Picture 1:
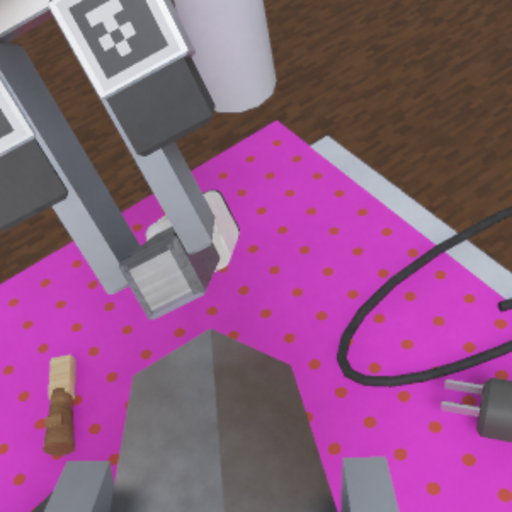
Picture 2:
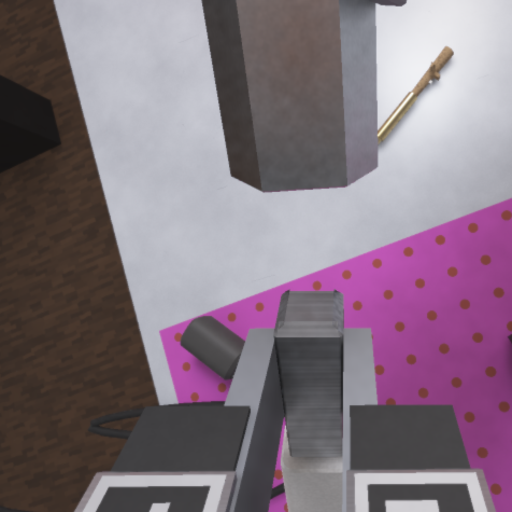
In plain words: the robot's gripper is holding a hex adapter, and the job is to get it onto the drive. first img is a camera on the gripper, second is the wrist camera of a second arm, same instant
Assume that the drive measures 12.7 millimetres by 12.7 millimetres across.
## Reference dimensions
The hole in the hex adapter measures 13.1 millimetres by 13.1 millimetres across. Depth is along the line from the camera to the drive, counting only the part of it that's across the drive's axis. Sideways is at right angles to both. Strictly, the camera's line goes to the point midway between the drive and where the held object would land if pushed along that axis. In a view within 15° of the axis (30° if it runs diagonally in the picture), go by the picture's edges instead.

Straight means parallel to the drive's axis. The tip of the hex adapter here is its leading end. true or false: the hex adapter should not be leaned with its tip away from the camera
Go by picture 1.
false

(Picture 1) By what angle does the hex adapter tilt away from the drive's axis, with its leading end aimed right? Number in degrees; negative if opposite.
-9

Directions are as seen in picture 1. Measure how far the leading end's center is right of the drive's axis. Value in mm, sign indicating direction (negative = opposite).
18.2

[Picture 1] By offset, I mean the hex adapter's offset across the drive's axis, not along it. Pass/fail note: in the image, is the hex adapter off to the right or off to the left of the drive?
Off to the right

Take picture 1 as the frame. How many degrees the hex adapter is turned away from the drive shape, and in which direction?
5° counterclockwise

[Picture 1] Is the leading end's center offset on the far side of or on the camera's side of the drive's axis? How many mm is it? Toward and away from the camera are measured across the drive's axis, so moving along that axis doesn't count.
12.7 mm to the far side

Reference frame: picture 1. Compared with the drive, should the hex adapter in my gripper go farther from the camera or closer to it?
It should go closer to the camera.
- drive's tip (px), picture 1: (160, 280)
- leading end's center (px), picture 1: (215, 409)
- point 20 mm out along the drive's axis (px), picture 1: (140, 305)
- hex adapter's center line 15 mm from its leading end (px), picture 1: (218, 457)
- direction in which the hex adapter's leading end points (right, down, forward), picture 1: [-0.12, -0.42, 0.90]
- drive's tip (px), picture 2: (310, 305)
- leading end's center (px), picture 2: (305, 172)
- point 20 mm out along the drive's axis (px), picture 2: (304, 211)
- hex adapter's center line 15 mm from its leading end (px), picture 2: (298, 95)
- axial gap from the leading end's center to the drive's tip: 17.3 mm
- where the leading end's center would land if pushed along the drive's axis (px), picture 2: (309, 243)
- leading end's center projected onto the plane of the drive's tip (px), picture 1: (222, 375)
